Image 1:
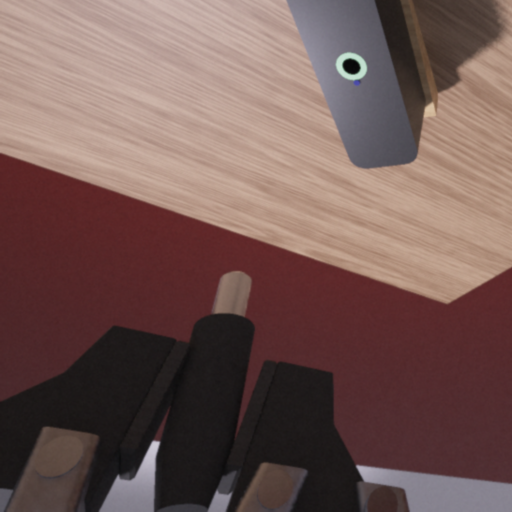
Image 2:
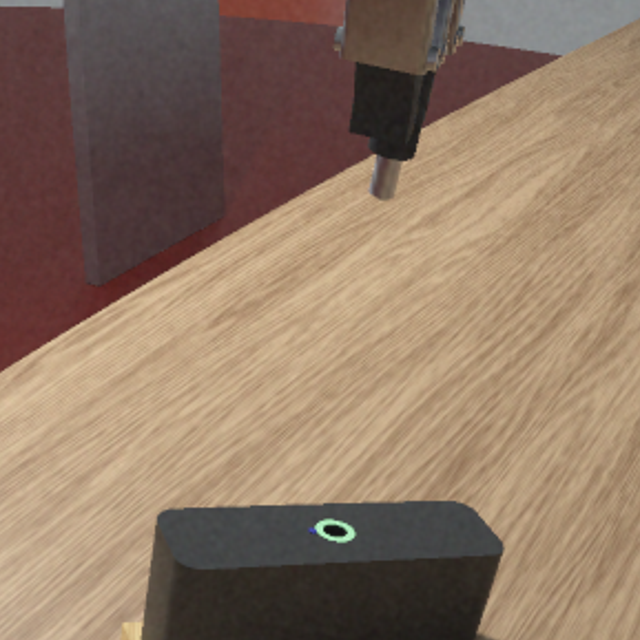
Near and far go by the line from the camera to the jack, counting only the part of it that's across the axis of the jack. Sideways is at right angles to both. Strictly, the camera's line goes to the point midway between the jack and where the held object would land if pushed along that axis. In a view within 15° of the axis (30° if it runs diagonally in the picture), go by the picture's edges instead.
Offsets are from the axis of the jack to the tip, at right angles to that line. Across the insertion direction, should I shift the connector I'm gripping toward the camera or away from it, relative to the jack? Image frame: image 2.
I should shift it toward the camera.

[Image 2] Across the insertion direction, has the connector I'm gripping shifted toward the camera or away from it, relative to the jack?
It has shifted away from the camera.

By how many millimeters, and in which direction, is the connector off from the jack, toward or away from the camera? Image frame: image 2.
5 mm away from the camera

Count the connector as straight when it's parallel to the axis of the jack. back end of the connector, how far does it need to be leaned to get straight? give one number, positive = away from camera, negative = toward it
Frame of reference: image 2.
+11°

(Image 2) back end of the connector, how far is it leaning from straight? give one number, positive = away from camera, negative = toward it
-11°

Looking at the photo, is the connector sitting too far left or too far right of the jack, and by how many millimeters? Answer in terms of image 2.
Too far left, 6 mm

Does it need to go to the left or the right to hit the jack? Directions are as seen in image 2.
right
